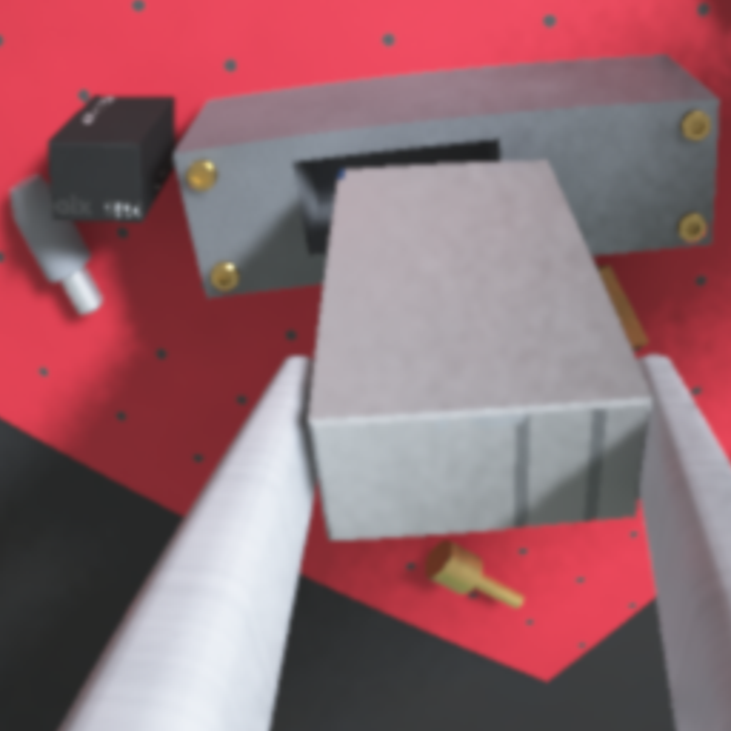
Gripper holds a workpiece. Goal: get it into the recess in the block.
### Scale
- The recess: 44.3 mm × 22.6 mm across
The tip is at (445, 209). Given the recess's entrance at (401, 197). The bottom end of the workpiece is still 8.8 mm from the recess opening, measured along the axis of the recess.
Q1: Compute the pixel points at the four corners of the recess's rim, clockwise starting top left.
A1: (292, 161), (499, 138), (505, 233), (308, 255)
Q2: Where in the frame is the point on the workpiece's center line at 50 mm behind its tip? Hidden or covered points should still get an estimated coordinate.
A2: (463, 335)
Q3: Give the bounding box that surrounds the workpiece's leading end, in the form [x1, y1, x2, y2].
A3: [342, 162, 544, 256]
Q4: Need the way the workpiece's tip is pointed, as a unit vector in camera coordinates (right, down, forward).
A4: [-0.10, -0.55, 0.83]
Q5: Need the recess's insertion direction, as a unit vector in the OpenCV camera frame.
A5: [-0.10, -0.55, 0.83]
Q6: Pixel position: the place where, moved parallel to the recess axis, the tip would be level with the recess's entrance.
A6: (442, 193)
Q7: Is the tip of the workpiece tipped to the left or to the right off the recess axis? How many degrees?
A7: 0°
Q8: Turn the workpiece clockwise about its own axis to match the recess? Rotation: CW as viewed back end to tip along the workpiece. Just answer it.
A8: no
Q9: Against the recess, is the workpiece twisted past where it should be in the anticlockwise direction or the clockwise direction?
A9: clockwise
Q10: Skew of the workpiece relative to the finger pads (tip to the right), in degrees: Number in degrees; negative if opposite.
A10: -6
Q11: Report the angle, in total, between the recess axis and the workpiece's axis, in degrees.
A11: 0°
